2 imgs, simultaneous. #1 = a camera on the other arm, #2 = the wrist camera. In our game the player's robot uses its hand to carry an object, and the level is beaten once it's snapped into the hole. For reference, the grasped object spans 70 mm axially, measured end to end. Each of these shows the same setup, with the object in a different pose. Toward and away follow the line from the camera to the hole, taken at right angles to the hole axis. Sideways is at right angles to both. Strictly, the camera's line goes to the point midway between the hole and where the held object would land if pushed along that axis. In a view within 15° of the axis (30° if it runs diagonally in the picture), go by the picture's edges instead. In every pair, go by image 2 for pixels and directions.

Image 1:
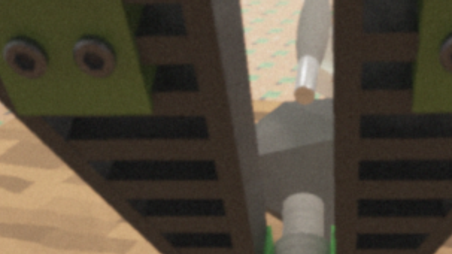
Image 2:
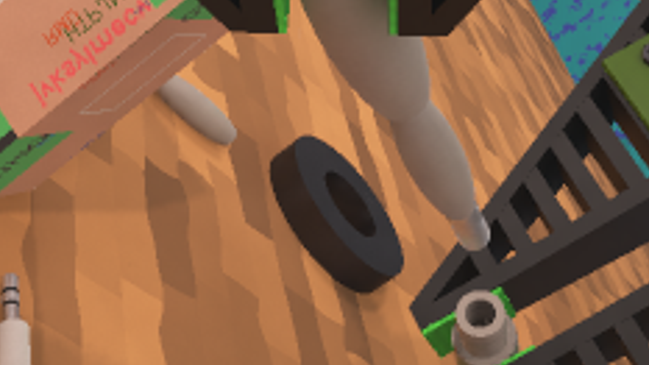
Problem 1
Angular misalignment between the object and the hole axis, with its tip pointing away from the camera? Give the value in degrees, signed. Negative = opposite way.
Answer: -1
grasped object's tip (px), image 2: (474, 236)
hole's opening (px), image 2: (480, 313)
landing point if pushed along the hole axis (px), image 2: (487, 312)

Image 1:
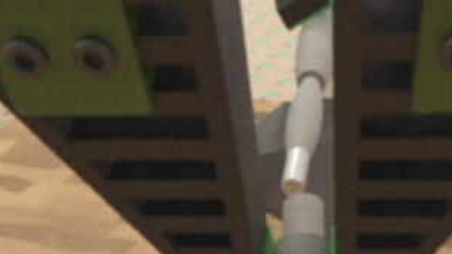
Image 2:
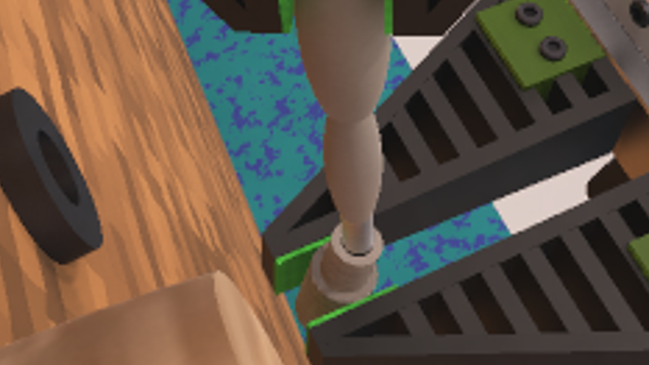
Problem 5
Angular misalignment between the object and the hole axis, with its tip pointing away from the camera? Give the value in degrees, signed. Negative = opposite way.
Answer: 7
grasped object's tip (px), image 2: (358, 240)
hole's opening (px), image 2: (357, 242)
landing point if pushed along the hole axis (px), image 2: (349, 260)

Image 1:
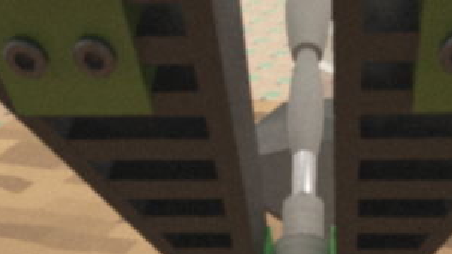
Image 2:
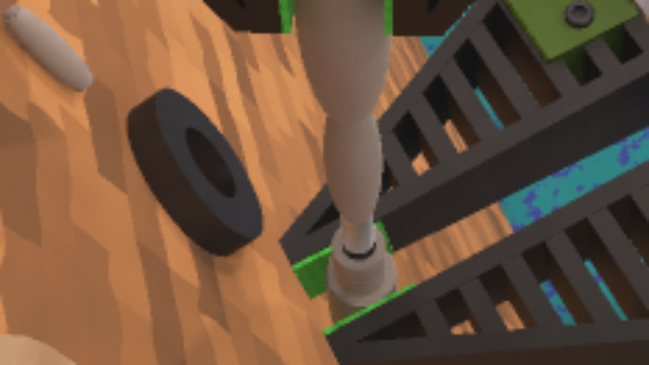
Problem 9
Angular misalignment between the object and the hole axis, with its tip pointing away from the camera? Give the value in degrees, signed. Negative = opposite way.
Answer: 0
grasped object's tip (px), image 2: (358, 240)
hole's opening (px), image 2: (358, 245)
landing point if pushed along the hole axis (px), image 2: (358, 245)

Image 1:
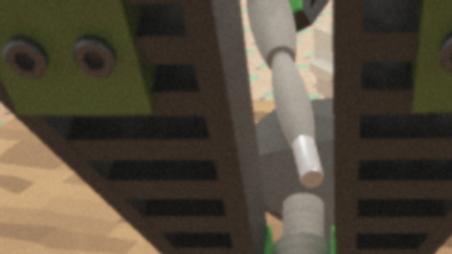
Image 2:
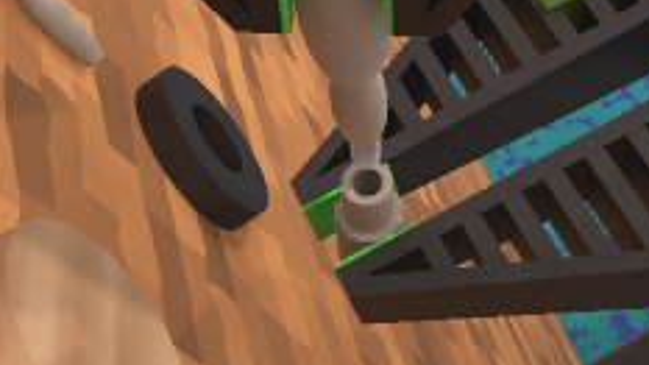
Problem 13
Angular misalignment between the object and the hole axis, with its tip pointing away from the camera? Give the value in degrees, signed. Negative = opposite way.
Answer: 13
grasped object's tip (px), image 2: (366, 152)
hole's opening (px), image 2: (367, 182)
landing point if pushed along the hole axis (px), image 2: (367, 171)

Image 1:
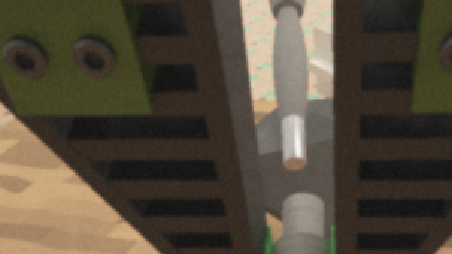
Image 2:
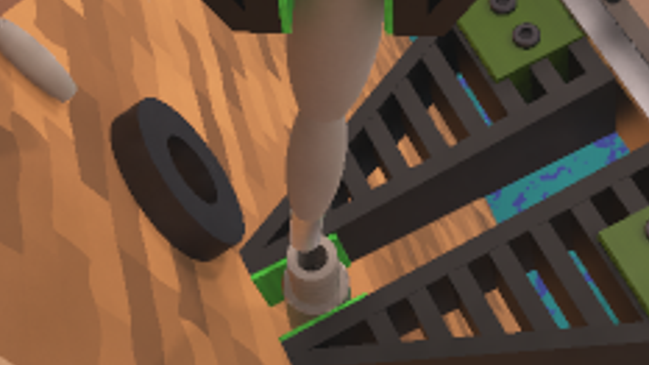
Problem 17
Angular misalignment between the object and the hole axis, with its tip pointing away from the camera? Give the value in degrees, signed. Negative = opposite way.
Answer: 1
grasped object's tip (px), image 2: (304, 237)
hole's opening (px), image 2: (311, 256)
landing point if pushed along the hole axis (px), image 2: (309, 271)
